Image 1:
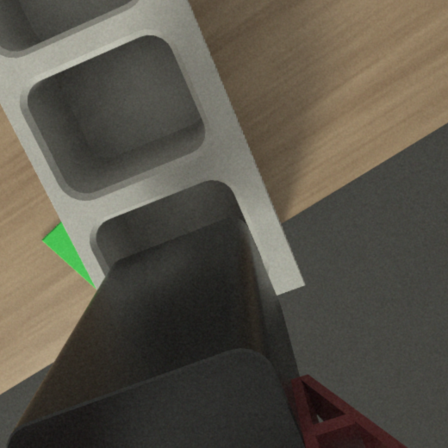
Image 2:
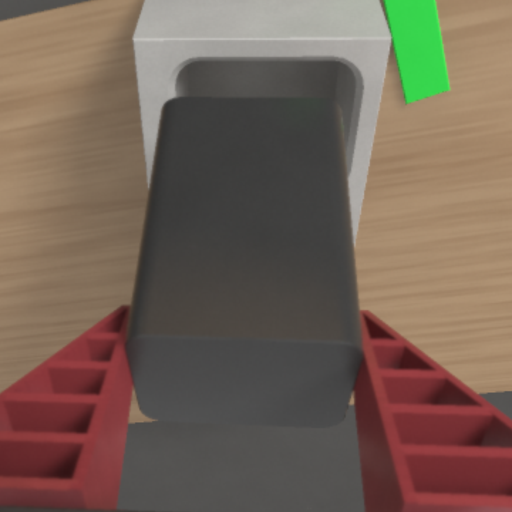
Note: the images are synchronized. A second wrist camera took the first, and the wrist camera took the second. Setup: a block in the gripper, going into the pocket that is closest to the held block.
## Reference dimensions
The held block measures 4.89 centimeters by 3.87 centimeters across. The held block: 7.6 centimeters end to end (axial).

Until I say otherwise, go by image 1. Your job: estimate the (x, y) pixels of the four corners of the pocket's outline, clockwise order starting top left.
[87, 229], [225, 175], [270, 279], [137, 328]
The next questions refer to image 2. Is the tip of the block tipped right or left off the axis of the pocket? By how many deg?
1 deg right
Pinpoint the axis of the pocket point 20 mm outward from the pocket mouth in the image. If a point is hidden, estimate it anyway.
[263, 167]
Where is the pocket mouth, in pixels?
[263, 131]
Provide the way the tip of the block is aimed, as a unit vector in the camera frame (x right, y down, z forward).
[0.07, -0.82, 0.57]
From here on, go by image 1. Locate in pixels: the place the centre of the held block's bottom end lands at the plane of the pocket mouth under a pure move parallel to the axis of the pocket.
[194, 261]
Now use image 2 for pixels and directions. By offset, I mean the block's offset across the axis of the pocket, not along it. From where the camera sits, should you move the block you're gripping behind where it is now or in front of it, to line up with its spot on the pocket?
Behind
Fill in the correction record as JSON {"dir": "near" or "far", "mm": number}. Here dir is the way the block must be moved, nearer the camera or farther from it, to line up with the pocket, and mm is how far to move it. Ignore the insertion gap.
{"dir": "far", "mm": 5}
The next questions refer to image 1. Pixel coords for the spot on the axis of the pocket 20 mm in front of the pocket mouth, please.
[177, 285]
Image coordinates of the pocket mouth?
[179, 254]
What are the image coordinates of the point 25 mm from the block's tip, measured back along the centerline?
[189, 333]
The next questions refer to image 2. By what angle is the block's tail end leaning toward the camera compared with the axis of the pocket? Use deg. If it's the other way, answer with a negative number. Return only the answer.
-9
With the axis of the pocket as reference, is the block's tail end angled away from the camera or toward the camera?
away
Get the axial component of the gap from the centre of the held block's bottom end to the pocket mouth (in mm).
20
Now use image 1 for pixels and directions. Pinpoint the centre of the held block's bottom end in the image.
[194, 293]
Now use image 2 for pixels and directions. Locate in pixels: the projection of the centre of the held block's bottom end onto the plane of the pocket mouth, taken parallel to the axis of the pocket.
[250, 117]
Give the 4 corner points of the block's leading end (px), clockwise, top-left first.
[159, 95], [344, 97], [327, 202], [170, 199]
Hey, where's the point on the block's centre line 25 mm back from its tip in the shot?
[247, 216]
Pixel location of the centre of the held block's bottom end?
[249, 153]
